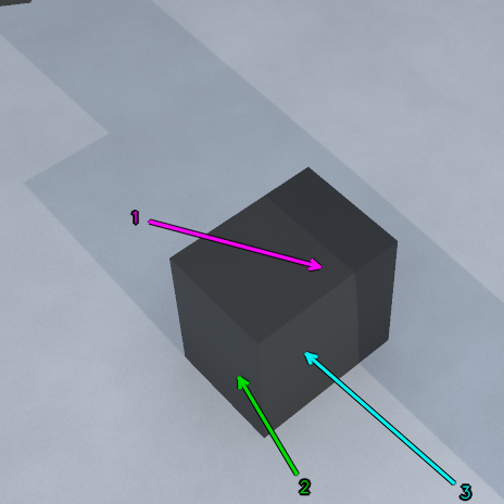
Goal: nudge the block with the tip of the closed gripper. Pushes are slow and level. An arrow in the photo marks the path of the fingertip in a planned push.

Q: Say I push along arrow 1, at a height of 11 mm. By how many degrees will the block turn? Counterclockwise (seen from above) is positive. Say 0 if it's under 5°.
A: -30
